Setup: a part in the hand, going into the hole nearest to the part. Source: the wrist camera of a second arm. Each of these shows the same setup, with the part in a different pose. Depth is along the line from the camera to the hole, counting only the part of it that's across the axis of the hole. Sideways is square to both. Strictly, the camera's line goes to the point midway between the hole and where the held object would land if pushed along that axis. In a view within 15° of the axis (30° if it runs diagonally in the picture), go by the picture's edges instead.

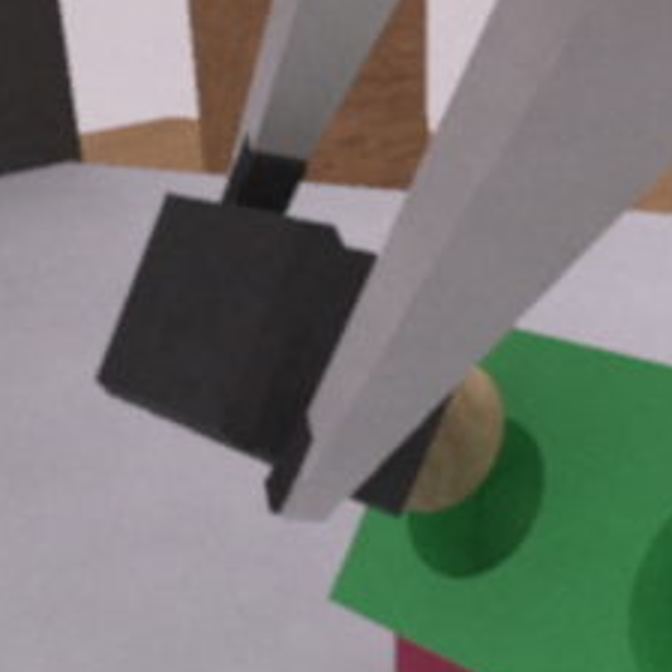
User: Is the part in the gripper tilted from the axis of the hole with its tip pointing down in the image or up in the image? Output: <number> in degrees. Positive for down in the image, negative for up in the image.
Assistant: 0.0

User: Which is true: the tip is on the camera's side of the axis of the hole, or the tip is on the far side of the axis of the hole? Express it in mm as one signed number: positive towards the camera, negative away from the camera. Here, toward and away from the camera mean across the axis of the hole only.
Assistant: -3.5

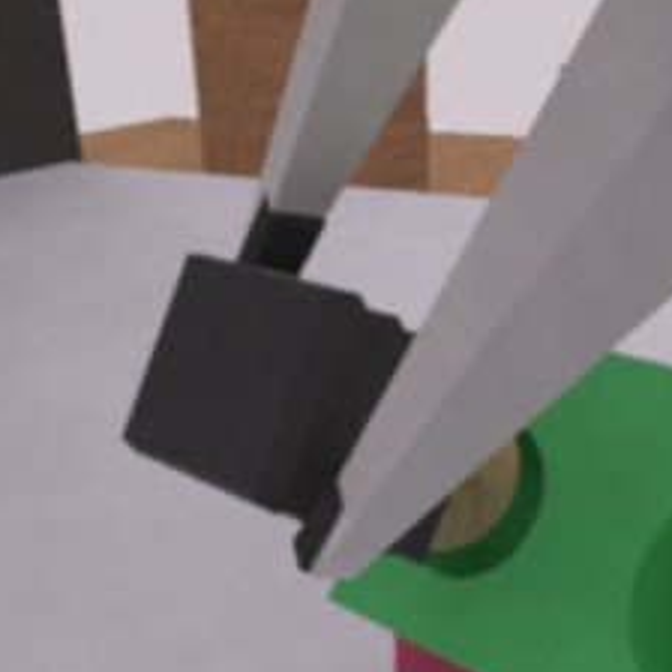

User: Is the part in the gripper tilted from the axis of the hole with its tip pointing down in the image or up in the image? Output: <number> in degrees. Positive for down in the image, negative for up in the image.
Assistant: -1.6

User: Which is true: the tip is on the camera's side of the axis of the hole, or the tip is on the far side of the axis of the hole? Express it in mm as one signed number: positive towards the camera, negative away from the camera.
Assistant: -1.7

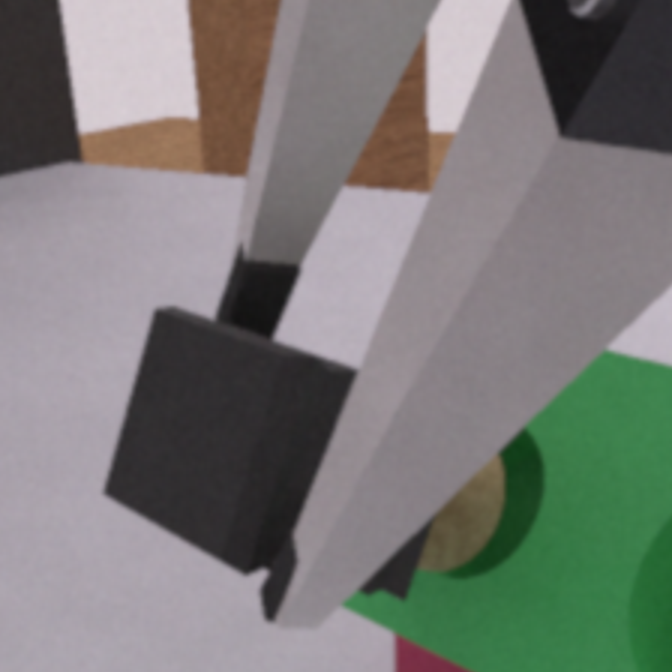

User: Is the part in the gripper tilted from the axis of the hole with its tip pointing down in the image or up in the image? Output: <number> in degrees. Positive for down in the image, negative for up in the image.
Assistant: -7.5

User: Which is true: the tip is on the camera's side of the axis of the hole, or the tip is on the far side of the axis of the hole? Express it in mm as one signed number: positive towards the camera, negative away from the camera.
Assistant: -1.7

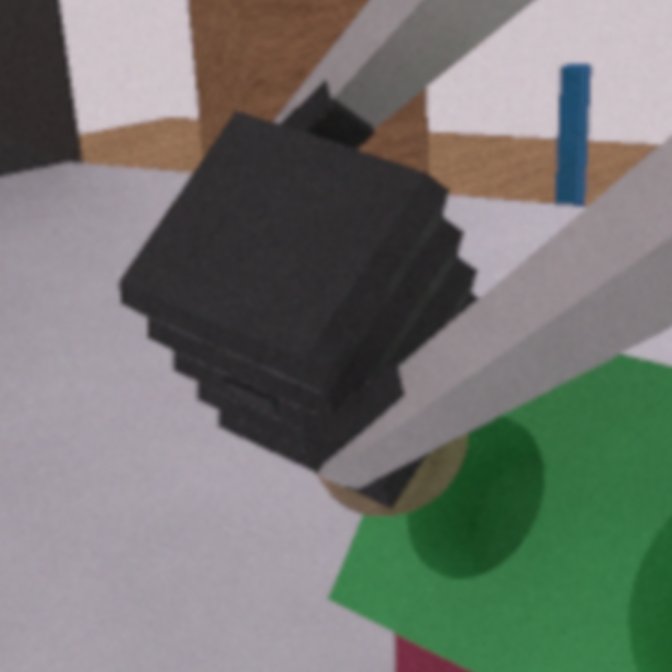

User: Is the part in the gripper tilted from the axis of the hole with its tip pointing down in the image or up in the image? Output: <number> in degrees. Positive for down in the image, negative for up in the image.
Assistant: 17.8

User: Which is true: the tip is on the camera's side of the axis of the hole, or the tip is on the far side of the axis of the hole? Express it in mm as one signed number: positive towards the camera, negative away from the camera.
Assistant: -5.5

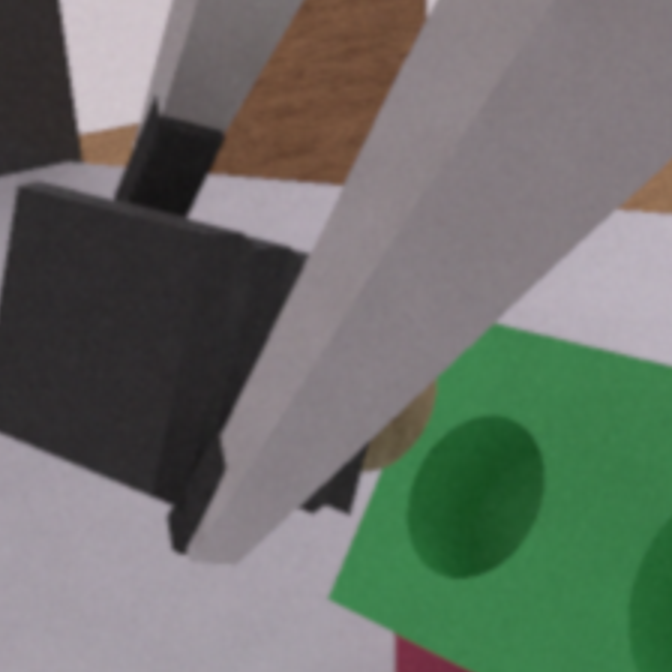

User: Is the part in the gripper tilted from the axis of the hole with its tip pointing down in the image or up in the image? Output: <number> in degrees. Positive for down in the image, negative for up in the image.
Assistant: -11.0

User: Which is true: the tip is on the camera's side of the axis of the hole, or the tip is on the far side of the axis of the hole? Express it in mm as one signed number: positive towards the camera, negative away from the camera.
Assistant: 1.8

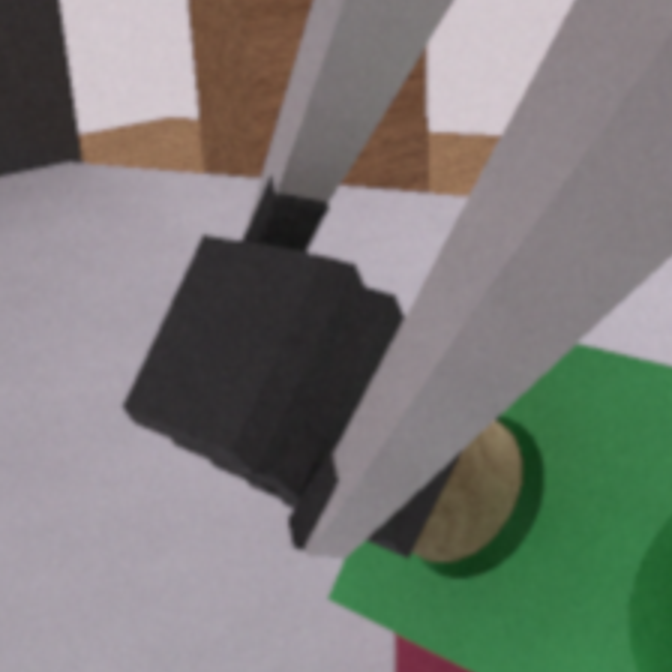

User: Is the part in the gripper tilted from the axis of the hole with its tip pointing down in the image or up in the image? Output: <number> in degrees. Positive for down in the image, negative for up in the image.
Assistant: 4.3

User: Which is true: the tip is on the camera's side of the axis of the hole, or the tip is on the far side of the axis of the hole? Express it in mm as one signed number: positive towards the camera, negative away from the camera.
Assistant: -0.2

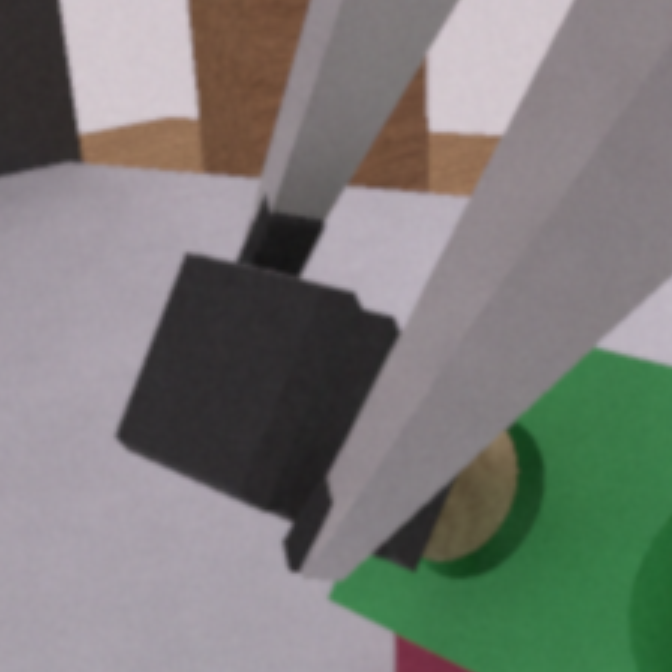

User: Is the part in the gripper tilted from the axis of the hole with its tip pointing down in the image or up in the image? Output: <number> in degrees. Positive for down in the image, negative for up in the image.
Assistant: 0.0

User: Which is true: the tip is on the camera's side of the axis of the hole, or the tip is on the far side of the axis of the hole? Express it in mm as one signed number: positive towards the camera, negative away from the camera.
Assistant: 0.0

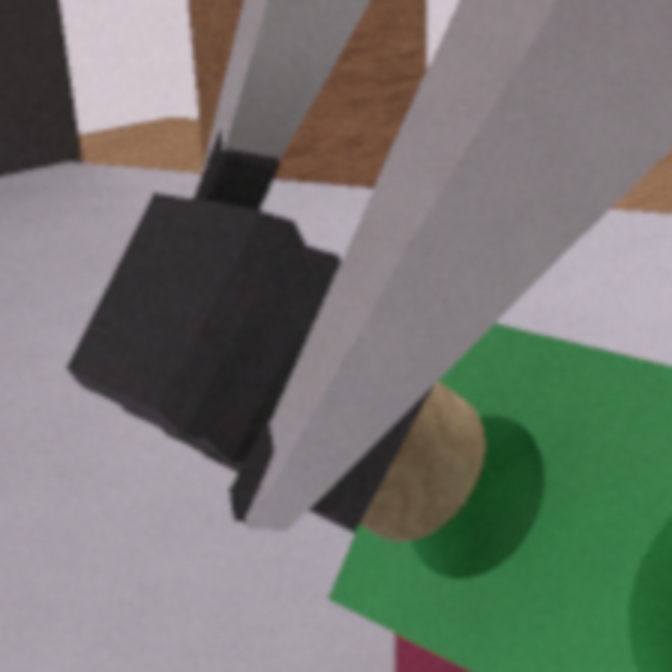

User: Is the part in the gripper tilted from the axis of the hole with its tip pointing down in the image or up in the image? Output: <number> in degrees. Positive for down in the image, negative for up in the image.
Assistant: 5.1

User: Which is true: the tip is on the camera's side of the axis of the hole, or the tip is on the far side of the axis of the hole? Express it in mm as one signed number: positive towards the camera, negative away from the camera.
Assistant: -0.6
